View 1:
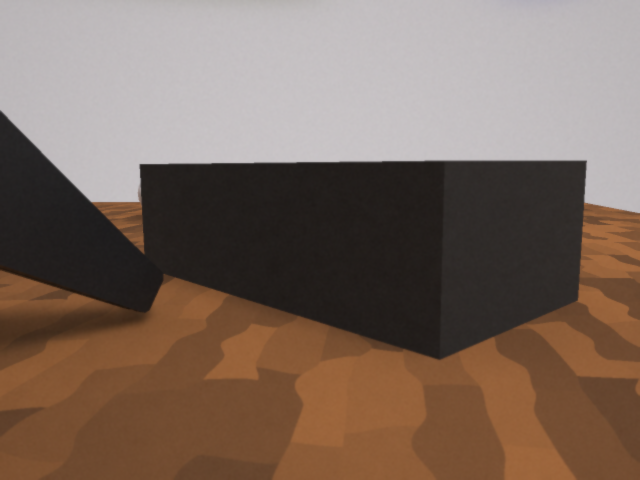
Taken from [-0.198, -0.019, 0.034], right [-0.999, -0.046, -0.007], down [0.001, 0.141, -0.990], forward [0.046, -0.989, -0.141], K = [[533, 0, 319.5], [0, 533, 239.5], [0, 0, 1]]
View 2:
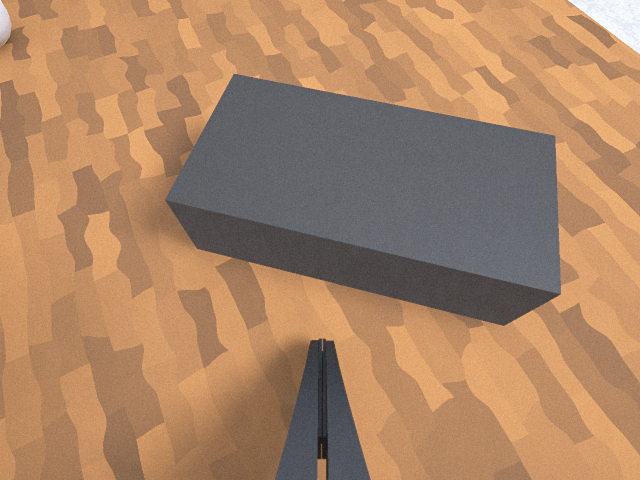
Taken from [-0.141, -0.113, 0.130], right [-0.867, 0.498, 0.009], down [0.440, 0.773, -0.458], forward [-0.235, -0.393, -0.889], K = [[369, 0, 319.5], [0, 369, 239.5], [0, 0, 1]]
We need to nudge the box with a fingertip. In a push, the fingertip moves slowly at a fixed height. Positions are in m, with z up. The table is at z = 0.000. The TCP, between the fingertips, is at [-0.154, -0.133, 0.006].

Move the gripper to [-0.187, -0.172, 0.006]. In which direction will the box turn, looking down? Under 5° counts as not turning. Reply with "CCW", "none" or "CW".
CW
